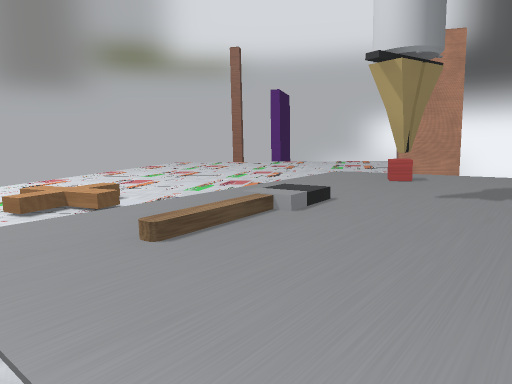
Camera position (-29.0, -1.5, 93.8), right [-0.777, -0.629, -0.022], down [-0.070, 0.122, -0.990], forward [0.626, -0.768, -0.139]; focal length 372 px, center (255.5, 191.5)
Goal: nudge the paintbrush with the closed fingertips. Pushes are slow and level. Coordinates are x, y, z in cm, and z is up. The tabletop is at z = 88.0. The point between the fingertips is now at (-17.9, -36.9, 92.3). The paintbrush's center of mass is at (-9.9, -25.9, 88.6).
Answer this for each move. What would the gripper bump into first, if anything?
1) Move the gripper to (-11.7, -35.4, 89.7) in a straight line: Nothing
